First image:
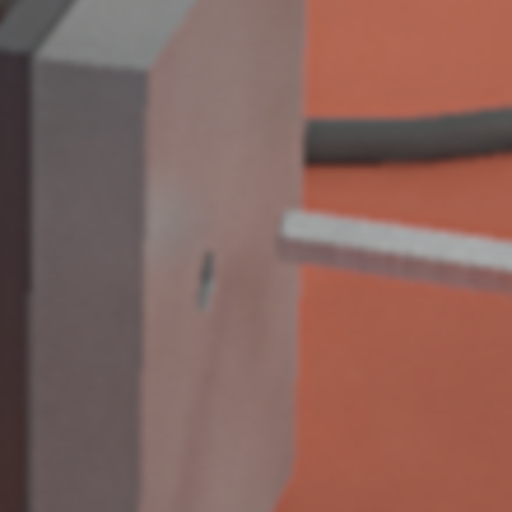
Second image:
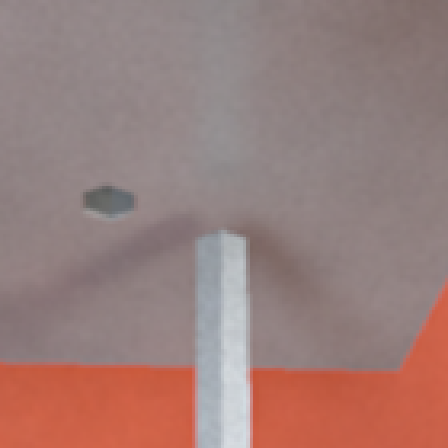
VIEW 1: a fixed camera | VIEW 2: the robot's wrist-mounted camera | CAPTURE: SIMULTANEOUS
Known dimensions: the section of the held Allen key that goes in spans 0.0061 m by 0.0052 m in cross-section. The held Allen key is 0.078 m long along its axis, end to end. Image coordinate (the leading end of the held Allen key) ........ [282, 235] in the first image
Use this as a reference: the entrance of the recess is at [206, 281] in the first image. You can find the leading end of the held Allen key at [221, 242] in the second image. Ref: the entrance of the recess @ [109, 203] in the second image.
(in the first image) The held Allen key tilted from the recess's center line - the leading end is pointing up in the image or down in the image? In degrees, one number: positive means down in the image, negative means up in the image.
-2

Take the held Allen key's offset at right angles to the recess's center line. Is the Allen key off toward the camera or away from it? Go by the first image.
away

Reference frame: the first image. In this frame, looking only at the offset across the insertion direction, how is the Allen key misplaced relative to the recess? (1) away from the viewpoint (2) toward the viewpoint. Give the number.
1

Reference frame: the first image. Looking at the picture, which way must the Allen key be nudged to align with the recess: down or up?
Down
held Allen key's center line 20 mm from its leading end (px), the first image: [472, 263]
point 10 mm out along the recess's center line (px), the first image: [303, 292]
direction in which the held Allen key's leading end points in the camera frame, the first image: [-0.98, -0.13, 0.12]
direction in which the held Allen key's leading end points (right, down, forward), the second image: [-0.01, -0.93, 0.37]
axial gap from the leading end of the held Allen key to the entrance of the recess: 4.8 mm
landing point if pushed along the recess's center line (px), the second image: [221, 206]
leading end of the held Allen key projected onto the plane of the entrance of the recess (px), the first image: [236, 230]

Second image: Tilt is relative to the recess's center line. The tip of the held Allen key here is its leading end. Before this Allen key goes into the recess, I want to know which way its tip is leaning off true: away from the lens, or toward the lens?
Toward the lens
